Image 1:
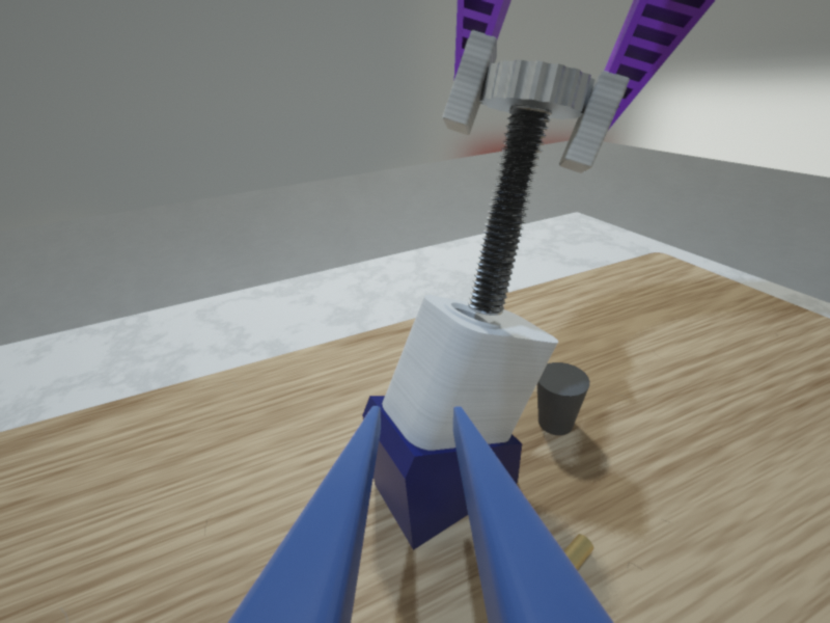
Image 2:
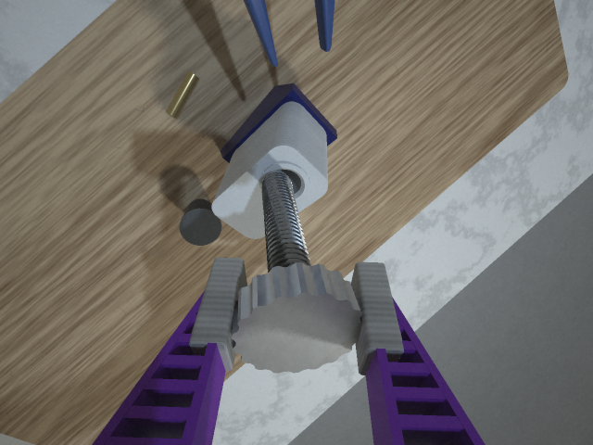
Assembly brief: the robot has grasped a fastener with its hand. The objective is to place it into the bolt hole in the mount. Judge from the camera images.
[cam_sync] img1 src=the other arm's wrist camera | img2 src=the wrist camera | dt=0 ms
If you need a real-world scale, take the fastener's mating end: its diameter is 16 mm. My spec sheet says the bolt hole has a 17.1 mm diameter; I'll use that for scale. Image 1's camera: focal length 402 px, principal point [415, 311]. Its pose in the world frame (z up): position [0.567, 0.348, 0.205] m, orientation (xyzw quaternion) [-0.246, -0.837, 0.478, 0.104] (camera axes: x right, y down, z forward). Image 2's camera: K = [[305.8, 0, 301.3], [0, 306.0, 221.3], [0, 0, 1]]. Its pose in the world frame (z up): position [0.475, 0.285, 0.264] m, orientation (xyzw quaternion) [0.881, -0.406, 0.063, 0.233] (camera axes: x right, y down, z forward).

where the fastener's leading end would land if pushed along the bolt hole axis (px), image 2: [277, 179]
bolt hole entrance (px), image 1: [472, 312]
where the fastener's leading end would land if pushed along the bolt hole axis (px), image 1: [481, 317]

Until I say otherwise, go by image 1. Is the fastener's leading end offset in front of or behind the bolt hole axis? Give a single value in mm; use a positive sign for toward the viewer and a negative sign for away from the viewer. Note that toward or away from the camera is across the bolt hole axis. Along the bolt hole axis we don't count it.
3.0
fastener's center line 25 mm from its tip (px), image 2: [280, 211]

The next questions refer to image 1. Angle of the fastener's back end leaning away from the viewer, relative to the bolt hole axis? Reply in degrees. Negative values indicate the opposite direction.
-7
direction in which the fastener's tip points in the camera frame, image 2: [-0.14, -0.58, 0.80]
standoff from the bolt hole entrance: 4.2 mm
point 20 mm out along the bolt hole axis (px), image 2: [281, 208]
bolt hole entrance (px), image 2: [285, 185]

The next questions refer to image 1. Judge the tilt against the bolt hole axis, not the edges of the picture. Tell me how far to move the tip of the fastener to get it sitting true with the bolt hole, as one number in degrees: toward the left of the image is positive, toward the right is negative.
10°

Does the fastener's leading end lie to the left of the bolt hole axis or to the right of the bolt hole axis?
right

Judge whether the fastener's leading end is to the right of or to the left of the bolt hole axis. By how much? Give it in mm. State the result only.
4.4 mm right
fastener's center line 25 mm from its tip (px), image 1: [498, 253]
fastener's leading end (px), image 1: [485, 309]
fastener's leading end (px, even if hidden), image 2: [276, 184]
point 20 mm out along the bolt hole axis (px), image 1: [490, 271]
